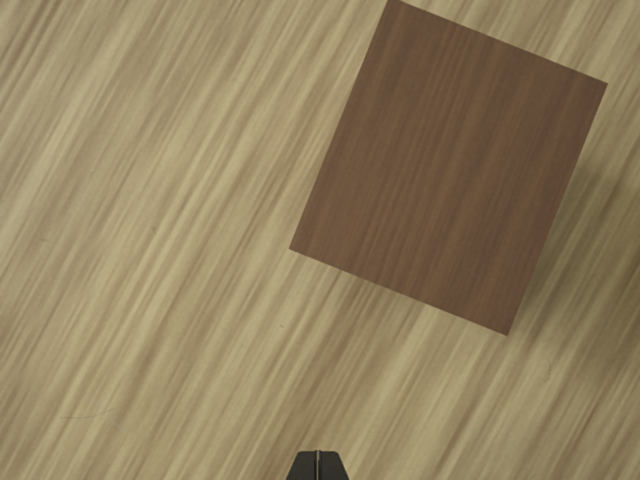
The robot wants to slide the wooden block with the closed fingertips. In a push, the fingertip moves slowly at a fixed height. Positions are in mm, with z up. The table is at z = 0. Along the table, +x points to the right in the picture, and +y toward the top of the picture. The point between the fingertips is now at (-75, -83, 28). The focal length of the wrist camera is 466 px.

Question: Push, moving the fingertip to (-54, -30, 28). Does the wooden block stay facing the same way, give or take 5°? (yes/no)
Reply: yes

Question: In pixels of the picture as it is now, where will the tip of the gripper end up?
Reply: (398, 250)

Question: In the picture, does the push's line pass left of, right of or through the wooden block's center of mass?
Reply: Through it
